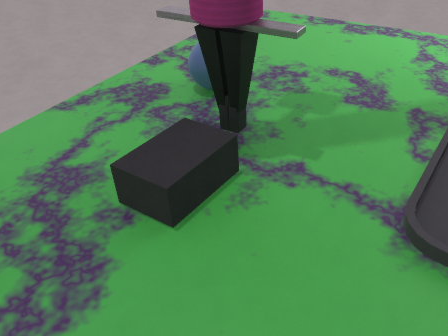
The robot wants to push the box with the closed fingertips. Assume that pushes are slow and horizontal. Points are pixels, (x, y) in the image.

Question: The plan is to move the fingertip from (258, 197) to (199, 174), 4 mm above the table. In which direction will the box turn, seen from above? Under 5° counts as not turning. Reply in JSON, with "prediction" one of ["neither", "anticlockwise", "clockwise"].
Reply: {"prediction": "anticlockwise"}

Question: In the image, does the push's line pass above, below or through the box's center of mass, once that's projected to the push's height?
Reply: Above it

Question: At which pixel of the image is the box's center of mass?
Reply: (179, 167)
